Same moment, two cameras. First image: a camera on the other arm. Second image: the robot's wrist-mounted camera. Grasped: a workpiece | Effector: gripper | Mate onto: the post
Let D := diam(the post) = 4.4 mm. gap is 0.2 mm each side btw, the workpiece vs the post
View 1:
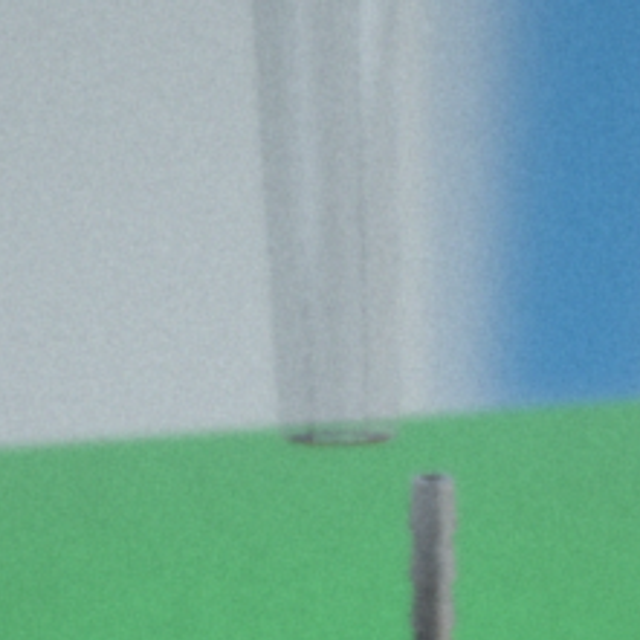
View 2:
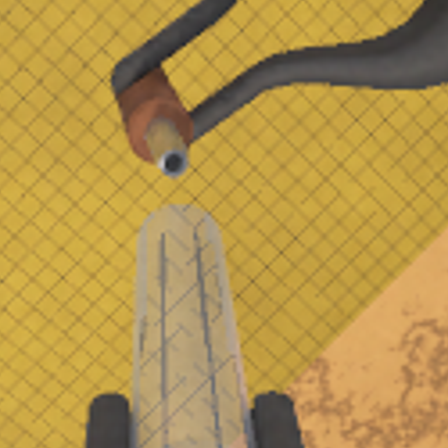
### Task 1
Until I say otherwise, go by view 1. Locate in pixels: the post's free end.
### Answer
[432, 478]

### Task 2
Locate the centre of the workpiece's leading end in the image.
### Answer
[340, 438]

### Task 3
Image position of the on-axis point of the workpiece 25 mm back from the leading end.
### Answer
[327, 97]

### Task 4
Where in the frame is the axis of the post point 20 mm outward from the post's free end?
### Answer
[434, 201]

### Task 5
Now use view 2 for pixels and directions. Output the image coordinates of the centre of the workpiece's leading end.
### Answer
[179, 243]

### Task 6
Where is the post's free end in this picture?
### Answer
[173, 163]

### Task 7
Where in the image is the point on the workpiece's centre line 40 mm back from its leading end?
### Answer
[189, 406]

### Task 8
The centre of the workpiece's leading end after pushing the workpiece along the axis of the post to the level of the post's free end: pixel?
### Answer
[177, 238]

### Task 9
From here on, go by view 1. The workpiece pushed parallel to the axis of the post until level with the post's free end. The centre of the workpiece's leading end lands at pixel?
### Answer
[341, 462]

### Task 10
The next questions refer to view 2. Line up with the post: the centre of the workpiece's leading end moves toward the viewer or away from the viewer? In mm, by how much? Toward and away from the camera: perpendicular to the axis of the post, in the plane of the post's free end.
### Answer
toward, 9.0 mm

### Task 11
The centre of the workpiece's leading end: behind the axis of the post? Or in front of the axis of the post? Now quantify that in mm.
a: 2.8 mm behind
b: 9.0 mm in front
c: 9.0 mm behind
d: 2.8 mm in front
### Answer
c

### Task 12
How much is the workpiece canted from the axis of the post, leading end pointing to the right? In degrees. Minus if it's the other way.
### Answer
+6

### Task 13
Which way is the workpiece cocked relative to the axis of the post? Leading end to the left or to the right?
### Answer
right

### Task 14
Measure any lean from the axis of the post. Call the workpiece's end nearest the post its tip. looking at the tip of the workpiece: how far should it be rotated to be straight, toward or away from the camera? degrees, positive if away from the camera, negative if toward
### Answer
+2°

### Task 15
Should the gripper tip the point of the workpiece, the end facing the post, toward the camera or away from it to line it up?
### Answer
Away from it
